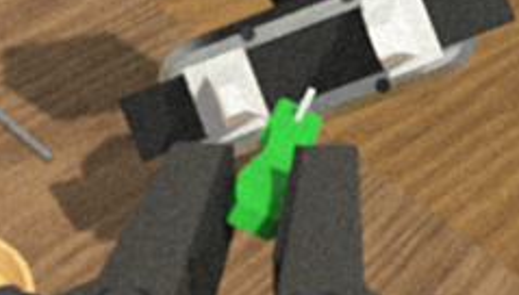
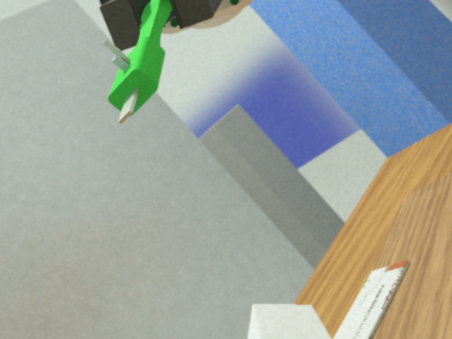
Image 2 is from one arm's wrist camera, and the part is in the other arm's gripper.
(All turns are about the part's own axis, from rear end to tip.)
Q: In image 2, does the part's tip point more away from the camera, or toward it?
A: toward
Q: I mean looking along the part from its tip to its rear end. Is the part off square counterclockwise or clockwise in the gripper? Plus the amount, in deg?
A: 27 degrees counterclockwise
